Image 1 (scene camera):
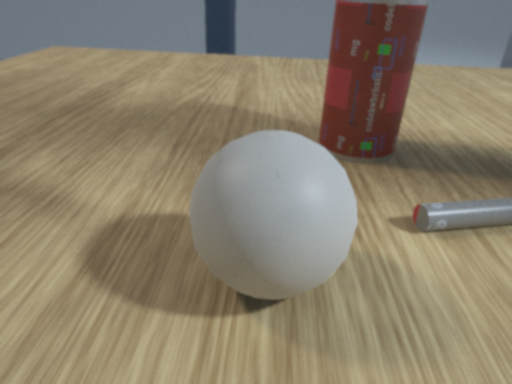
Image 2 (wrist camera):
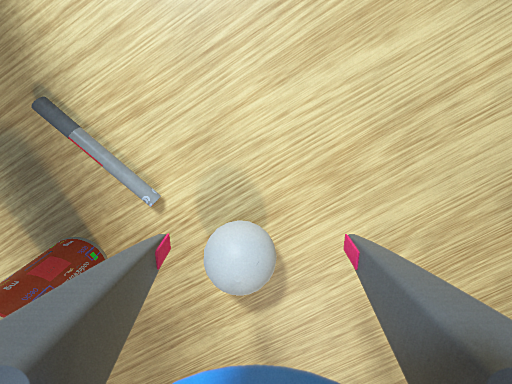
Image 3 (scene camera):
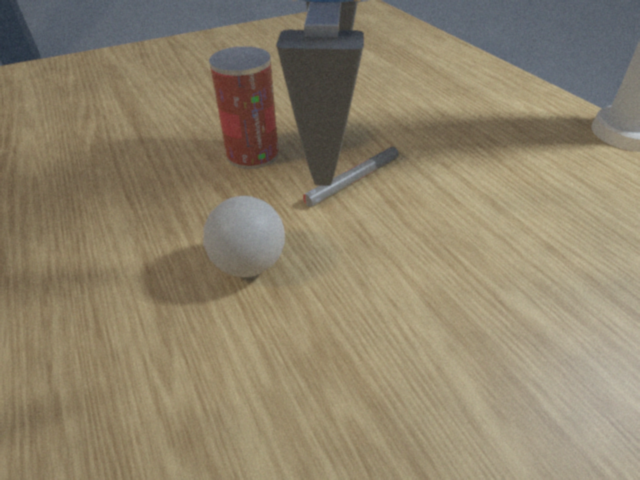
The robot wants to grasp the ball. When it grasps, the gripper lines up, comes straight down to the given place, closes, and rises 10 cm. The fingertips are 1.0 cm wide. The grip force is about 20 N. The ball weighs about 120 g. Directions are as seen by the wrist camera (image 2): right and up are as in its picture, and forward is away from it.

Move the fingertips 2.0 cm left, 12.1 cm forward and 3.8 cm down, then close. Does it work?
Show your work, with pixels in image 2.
Open fingertips: [188, 257] and [284, 257]
Their height above the table: 4.4 cm
Way in: clear.
The fingers overlap it by 2.9 cm from their tips.
Width at the pads: 7.0 cm
Once gripped, the pads press on it about 10° from head-on.
Weight: about 120 g
Center of mass: [240, 256], 0.4 cm horizontally from the middle of where it's gripped
The pads can hold that.
Answer: Yes.

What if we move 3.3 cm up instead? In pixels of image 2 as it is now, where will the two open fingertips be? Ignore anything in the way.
[170, 180] and [344, 180]

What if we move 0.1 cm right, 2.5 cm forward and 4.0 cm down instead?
[183, 297] and [332, 298]

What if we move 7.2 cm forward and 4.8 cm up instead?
[198, 165] and [315, 166]
